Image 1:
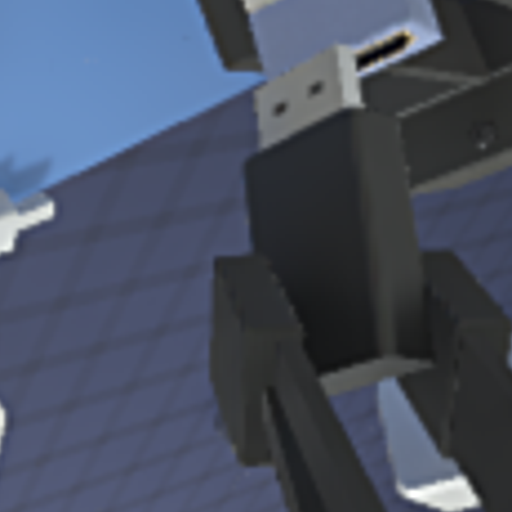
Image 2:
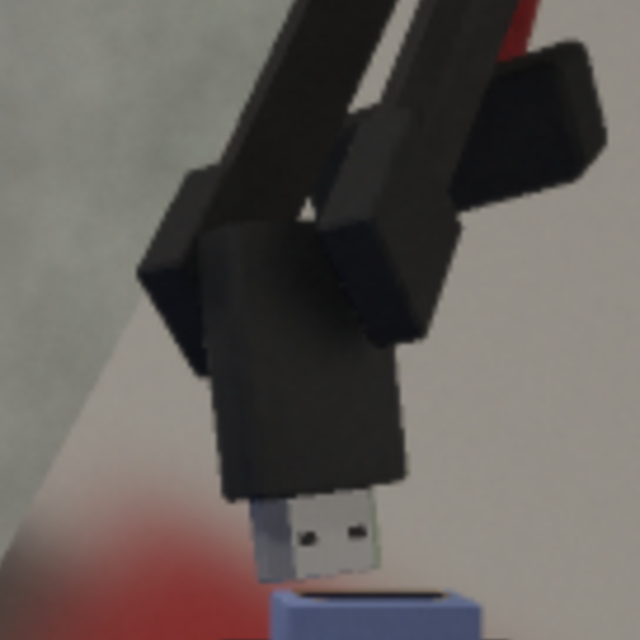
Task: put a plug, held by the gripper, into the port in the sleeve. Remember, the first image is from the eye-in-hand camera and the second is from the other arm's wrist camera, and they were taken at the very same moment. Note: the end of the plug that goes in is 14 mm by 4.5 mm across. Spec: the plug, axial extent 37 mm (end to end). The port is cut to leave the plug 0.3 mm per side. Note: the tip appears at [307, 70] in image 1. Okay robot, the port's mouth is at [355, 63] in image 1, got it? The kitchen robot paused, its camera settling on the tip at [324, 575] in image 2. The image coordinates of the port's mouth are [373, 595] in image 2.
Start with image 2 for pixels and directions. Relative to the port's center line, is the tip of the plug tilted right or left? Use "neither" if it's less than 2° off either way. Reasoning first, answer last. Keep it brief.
Tip at [324, 575]
30 mm back along its center line: [295, 296]
If it were straight, that would be at [334, 291]
The difference has a component of 40.2 px left
At about 9.69 px/mm, that's 40.2 / 9.69 = 4.1 mm
Its tail end leans asin(4.1 / 30) = 8° that way, so its tip points right
So: Right
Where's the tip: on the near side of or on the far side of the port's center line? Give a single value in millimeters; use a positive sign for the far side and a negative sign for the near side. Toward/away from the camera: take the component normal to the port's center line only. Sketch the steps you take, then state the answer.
Image 2: tip at [324, 575], port at [373, 595]
Image 1: tip at [307, 70], port at [355, 63]
Let g be the gap along the axis, d the offset away from image 2's camera, and s the offset to the right in image 2
s ≈ -5.1 mm
In image 2 it looks 2.0 mm out along the axis: 0.99 g + 0.15 d = 2.0
In image 1 it looks -1.0 mm out along the axis: 0.92 g - 0.38 d - 0.02 s = -1.0
Solving: g = 1.2 mm, d = 5.7 mm
So: 5.7
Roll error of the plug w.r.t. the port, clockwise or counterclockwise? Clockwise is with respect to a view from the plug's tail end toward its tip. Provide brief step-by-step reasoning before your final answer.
Across its tip, its midline runs from [268, 583] to [379, 567]
Matched to the port, that would run from [260, 583] to [389, 567]
So it's rolled about 20° counterclockwise
So: Counterclockwise
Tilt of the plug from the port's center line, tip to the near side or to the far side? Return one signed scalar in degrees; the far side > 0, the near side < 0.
-4
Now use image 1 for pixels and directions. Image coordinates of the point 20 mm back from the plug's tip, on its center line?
[328, 228]
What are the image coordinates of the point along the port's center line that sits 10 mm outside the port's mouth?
[378, 137]
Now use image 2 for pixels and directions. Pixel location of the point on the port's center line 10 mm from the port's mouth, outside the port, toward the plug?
[377, 499]
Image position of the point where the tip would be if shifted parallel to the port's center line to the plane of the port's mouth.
[324, 586]
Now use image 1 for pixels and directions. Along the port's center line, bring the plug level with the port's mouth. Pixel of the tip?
[305, 61]
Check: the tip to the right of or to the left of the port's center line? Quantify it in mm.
5.5 mm left
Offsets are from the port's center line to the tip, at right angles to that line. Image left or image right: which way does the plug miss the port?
Image left
